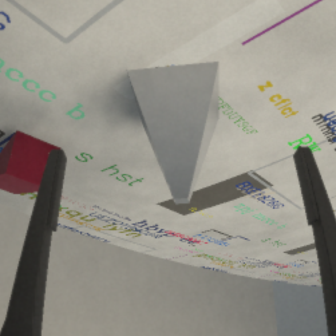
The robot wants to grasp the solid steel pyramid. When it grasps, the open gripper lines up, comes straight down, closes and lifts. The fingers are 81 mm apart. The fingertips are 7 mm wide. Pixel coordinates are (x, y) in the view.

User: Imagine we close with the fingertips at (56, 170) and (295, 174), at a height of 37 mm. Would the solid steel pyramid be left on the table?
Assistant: No
